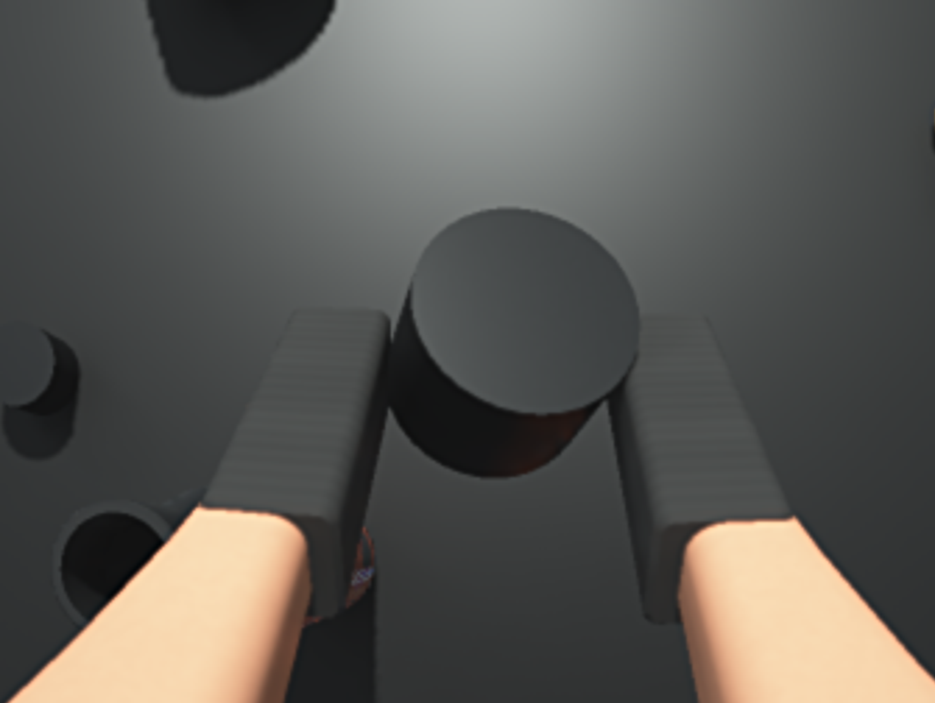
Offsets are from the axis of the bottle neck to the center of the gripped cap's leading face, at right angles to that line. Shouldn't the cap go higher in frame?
No
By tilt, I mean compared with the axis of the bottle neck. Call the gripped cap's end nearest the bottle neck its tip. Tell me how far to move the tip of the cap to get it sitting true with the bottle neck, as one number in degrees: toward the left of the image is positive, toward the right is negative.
-14°
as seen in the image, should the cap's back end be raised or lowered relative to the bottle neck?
it should be lowered.
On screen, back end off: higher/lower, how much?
Higher, 16°
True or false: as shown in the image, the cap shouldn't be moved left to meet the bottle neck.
False
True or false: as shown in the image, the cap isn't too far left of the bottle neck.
True
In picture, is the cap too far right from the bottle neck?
Yes
